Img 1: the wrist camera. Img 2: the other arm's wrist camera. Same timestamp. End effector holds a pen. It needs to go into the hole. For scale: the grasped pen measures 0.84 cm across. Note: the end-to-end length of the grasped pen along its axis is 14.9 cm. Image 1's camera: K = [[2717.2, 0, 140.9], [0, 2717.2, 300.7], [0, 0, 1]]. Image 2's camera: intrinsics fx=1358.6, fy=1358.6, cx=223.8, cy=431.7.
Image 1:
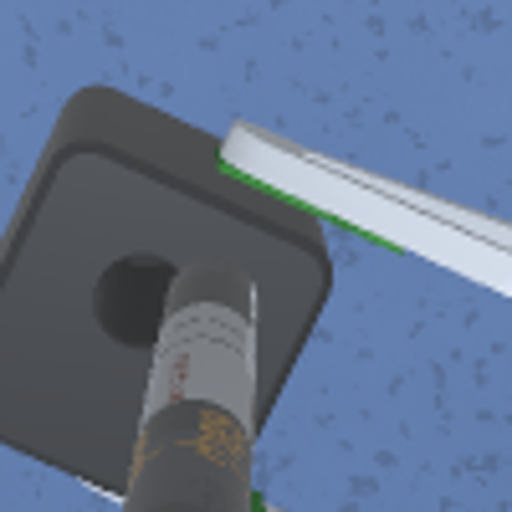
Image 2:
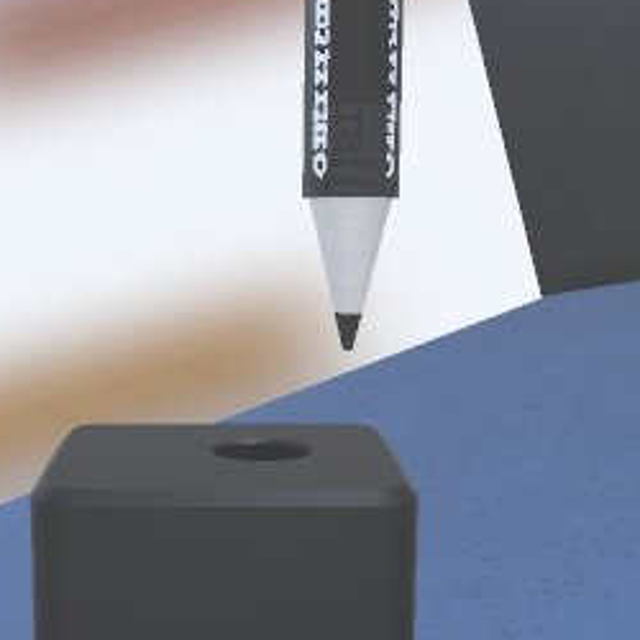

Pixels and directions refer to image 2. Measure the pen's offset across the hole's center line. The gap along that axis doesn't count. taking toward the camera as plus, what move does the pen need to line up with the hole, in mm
-4.0 mm

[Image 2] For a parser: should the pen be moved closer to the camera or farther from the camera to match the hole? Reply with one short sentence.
It should be moved farther from the camera.

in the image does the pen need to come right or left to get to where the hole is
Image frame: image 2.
left

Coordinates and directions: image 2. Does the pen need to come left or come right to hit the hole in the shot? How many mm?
Left, 7.6 mm

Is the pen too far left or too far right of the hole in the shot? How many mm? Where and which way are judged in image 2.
Right, 7.6 mm

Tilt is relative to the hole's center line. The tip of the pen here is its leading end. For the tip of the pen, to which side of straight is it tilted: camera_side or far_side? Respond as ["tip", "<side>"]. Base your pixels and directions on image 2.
["tip", "camera_side"]

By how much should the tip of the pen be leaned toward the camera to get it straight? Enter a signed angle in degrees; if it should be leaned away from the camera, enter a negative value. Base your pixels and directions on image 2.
-3°

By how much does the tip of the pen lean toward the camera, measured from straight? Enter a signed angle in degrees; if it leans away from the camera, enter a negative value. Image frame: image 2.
3°
